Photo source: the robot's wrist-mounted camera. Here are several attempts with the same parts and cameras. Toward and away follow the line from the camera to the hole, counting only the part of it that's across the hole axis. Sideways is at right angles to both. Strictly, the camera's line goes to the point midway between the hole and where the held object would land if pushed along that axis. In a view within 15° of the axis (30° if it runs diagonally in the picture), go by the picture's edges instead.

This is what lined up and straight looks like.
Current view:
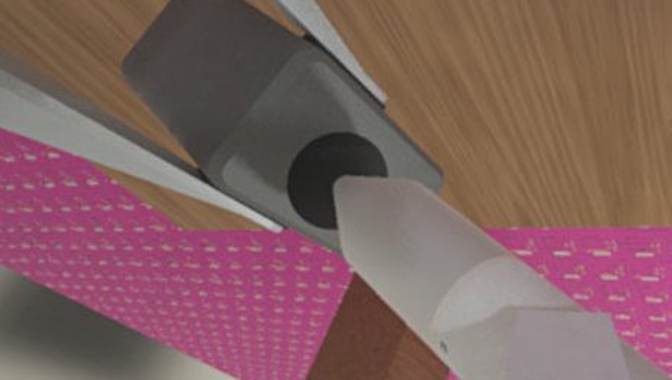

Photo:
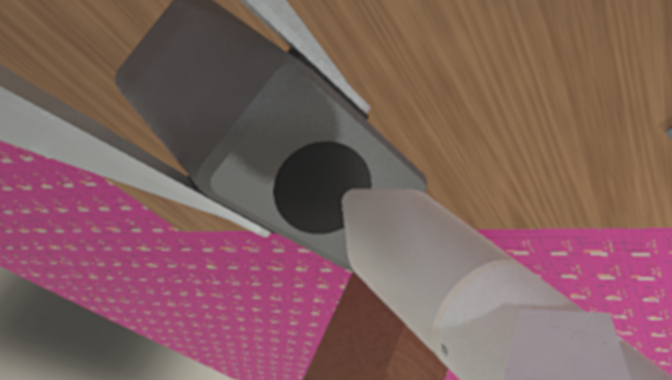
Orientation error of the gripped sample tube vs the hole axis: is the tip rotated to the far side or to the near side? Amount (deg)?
Far side, 3°

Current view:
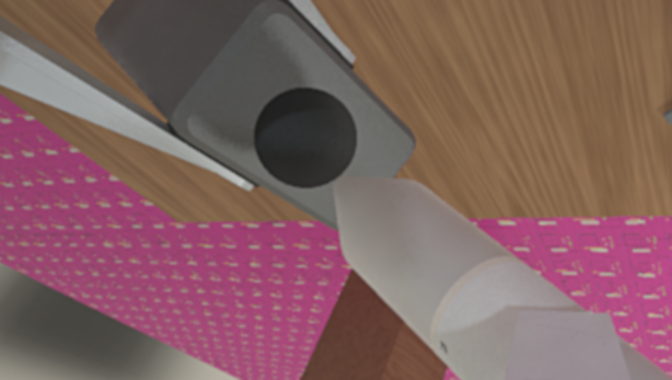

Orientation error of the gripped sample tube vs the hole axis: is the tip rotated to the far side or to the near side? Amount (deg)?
0°

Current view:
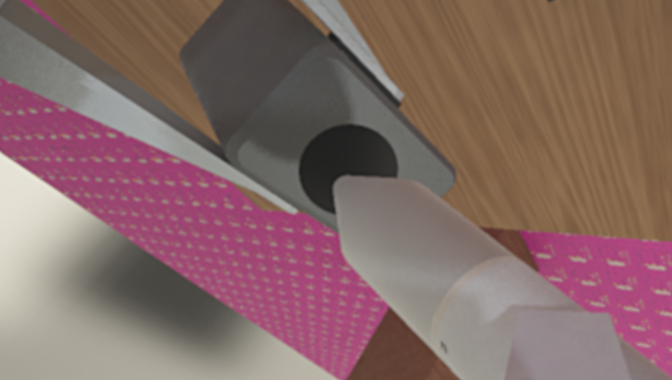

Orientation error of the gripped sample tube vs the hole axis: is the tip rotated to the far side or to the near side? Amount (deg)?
Near side, 3°

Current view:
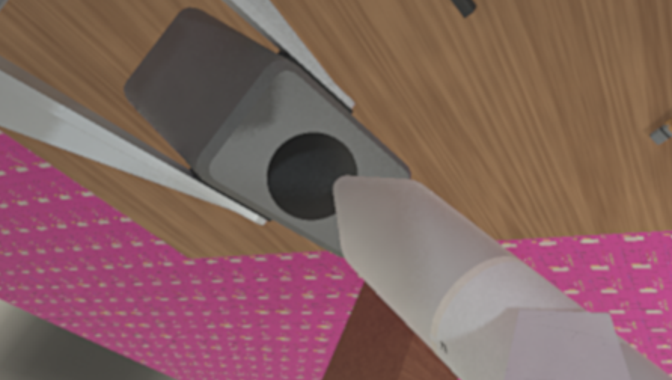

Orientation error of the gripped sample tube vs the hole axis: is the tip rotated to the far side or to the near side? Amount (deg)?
Near side, 2°

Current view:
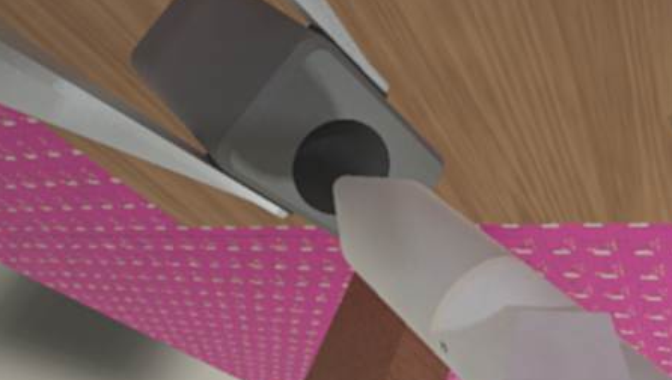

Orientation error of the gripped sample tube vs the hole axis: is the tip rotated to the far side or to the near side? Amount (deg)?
0°

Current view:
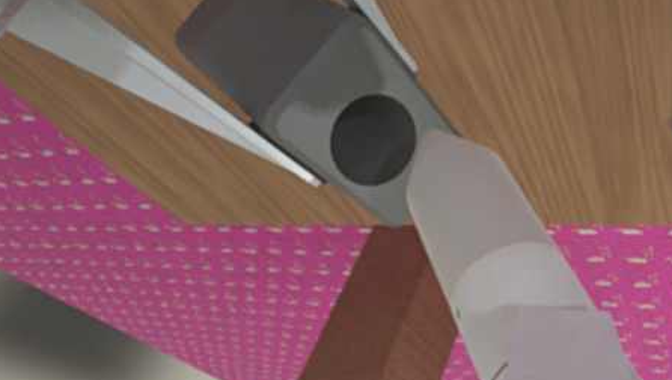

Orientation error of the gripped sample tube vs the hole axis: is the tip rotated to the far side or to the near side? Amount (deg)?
Far side, 9°

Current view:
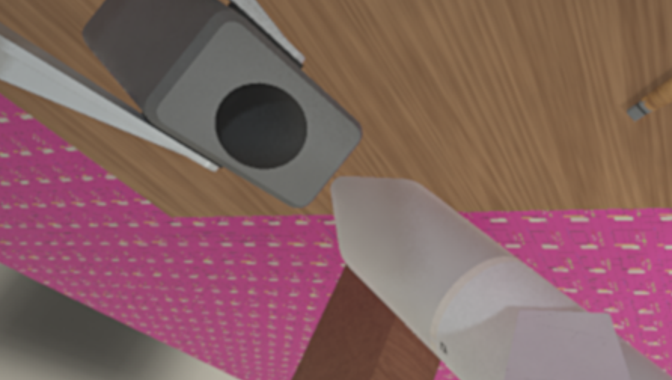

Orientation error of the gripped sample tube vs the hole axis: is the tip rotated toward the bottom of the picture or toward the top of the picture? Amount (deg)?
0°
